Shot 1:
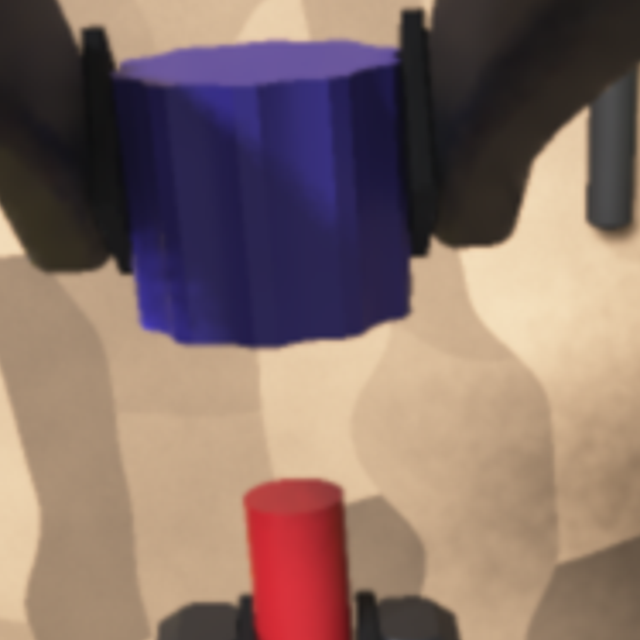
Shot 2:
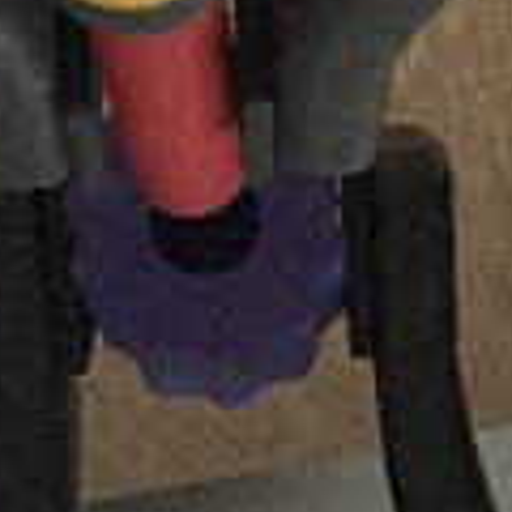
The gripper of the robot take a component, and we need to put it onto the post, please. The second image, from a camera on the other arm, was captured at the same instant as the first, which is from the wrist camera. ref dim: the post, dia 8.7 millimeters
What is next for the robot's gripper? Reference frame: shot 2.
It's lined up and straight, so guide it straight on.
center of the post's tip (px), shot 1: (293, 495)
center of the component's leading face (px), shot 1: (277, 309)
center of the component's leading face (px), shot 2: (204, 219)
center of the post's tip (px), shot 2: (189, 156)
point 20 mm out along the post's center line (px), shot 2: (207, 234)
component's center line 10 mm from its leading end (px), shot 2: (212, 253)
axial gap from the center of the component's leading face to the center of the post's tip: 16 mm
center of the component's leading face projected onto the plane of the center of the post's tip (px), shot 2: (190, 156)
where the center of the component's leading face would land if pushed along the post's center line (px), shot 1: (293, 495)

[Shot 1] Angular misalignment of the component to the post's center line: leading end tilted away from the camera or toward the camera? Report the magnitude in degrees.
0°

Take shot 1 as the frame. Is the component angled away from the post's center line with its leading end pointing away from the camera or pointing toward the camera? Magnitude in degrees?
0°
